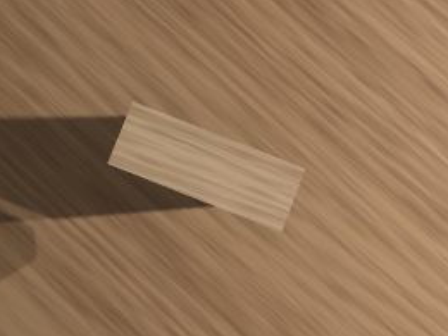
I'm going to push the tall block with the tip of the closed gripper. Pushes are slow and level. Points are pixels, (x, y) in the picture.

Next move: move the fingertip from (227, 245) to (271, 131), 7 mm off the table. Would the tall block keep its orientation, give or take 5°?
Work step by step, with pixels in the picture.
In the picture, it goes mostly up.
The center of mass is at (211, 161).
The push's line passes right of the center of mass.
Pushing up, right of the center of mass, turns it counterclockwise.
Answer: No
